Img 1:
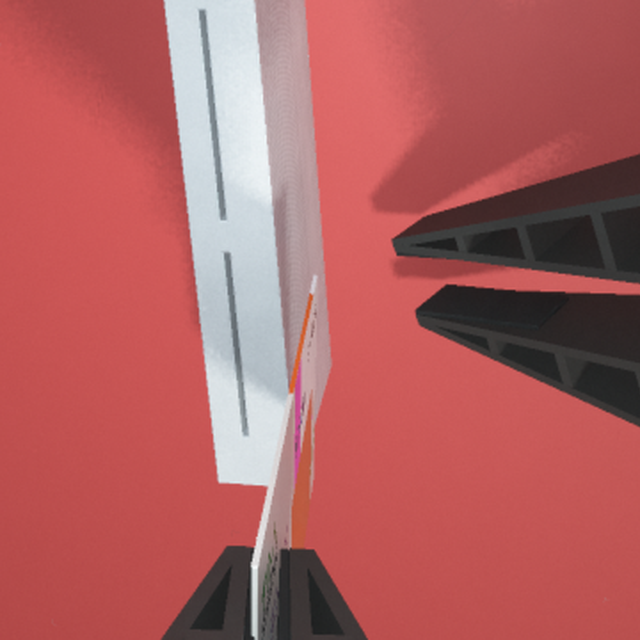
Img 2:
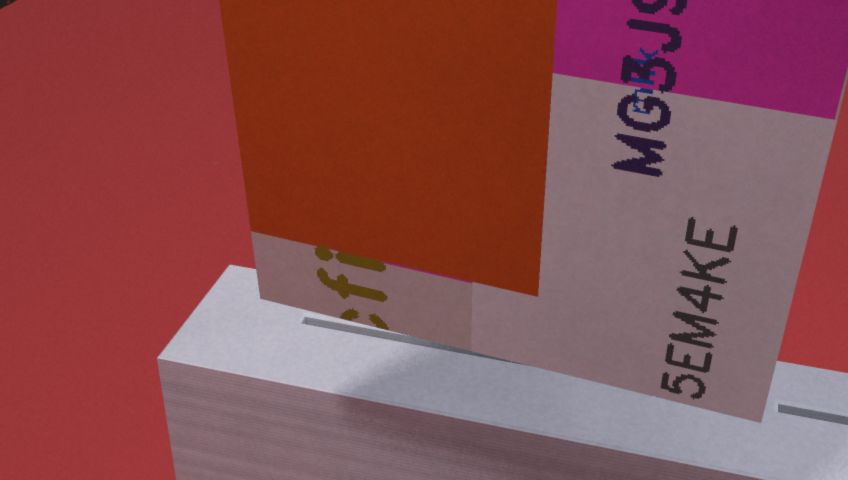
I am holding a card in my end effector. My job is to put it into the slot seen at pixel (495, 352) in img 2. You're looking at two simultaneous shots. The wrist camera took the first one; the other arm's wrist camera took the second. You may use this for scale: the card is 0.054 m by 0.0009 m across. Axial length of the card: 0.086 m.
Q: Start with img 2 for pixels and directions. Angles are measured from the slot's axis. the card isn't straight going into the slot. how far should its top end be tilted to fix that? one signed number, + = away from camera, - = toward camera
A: +4.4°
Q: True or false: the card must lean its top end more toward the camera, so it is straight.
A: False
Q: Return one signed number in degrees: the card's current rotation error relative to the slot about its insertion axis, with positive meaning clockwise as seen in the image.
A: 5.1
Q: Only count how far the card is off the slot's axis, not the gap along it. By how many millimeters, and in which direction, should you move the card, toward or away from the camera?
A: 25.6 mm away from the camera
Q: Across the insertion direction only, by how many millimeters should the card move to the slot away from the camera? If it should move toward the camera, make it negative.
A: +25.6 mm
